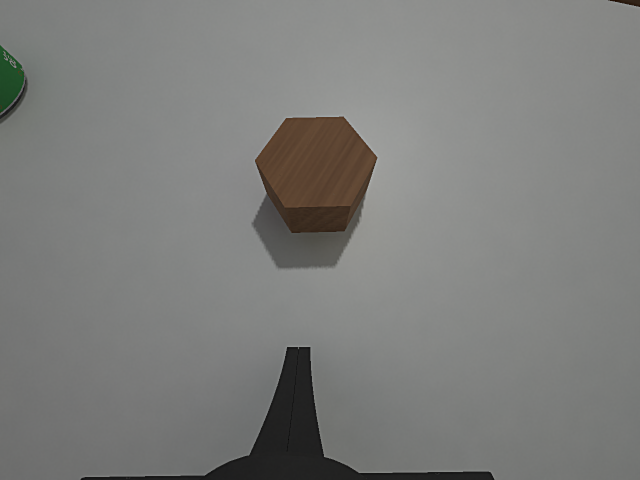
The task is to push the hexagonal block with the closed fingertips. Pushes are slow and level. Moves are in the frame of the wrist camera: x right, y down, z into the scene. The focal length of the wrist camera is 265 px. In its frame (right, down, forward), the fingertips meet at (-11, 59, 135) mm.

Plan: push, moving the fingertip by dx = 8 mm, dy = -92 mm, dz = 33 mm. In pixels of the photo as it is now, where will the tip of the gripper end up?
(316, 188)

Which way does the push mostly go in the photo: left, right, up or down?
up

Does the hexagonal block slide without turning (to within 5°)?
Yes.

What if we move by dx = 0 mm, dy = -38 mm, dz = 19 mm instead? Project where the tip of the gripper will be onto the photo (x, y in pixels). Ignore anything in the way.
(301, 275)

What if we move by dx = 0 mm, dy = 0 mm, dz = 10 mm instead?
(300, 347)

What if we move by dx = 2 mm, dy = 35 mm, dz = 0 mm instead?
(304, 424)

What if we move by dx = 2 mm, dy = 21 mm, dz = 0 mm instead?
(303, 396)

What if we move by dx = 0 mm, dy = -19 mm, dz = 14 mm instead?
(301, 310)
